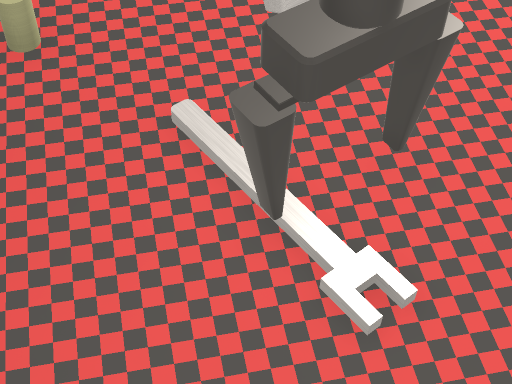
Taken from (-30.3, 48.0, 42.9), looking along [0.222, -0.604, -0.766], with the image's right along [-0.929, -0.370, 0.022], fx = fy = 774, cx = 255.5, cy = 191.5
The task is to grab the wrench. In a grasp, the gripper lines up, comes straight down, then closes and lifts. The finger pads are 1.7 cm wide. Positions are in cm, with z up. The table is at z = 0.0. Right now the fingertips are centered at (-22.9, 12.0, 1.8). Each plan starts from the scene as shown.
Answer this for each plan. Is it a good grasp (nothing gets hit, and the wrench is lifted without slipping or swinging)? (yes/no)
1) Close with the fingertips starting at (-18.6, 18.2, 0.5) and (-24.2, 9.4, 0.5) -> yes
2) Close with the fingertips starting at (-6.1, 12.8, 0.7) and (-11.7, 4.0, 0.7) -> no
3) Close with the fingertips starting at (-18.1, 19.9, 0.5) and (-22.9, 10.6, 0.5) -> yes
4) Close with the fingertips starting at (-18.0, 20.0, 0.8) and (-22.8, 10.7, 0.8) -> yes
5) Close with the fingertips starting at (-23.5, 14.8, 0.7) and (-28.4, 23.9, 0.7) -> no
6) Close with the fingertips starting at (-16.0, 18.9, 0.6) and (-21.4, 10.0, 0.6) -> yes
